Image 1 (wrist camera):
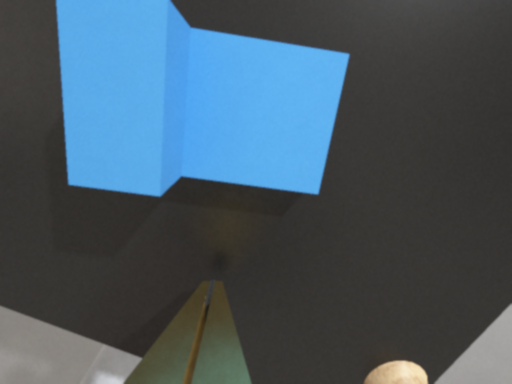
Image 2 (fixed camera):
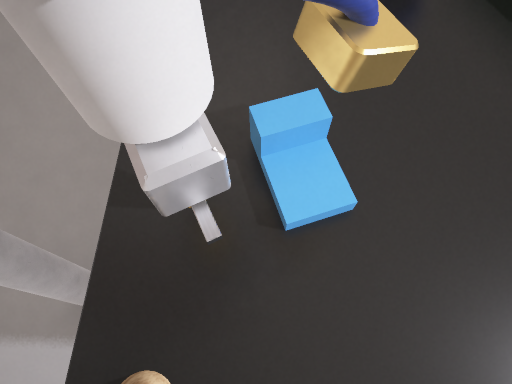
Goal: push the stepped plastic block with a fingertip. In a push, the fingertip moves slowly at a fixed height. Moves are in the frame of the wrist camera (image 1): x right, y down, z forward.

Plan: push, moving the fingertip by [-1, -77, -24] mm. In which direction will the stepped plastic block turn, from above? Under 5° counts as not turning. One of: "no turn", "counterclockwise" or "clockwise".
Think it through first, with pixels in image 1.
The push goes from [213, 291] to [201, 138].
In image 1, it goes mostly up.
The center of mass is at [195, 109].
The push's line passes through the center of mass.
Pushing up, through the center of mass, slides it with almost no turn.
Answer: no turn

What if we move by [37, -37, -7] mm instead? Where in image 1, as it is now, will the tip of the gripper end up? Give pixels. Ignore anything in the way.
[284, 223]

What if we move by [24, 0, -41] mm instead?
[258, 331]

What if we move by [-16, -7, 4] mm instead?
[186, 275]
